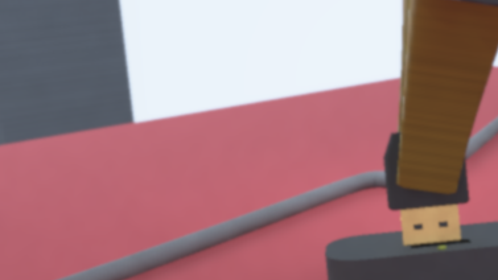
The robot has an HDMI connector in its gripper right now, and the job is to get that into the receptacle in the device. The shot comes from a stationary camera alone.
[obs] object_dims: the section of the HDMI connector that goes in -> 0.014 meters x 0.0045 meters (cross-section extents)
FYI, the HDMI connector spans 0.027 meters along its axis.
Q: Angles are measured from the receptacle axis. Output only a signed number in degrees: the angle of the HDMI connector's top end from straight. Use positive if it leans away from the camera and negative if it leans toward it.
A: 6
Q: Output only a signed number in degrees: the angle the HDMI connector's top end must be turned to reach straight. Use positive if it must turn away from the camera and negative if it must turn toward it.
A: -6
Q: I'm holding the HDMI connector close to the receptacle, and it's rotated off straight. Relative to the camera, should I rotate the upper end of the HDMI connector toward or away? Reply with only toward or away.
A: toward
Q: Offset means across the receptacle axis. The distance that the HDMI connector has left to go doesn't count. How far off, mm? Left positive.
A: 2.0 mm
